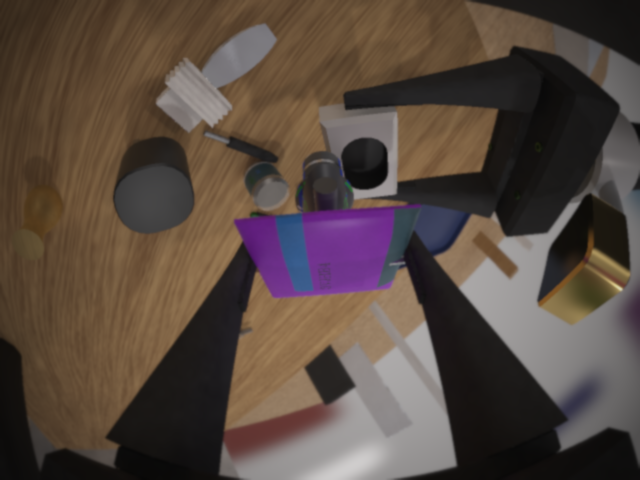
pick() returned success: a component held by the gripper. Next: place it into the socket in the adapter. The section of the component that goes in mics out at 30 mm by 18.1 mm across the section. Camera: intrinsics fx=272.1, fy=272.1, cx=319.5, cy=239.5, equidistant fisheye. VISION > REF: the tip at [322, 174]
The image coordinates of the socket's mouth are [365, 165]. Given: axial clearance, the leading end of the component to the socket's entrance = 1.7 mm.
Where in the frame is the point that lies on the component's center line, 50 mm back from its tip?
[330, 265]
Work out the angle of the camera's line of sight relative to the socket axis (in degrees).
42°
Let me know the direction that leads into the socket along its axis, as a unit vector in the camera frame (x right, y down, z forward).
[-0.02, -0.83, 0.56]
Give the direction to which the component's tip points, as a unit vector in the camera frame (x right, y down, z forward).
[-0.06, -0.83, 0.56]
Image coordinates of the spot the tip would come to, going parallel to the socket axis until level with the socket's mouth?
[322, 171]
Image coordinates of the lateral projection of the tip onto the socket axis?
[366, 168]
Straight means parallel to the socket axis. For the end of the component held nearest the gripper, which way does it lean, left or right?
right
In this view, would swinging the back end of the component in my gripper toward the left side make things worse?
No
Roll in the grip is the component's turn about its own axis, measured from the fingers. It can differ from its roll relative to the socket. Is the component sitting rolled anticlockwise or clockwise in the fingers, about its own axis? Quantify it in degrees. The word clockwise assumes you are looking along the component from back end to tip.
0°
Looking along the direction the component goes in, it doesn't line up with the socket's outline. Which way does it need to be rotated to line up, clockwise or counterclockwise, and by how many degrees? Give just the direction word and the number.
counterclockwise 8
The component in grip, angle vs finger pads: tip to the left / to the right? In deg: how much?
Left, 2°
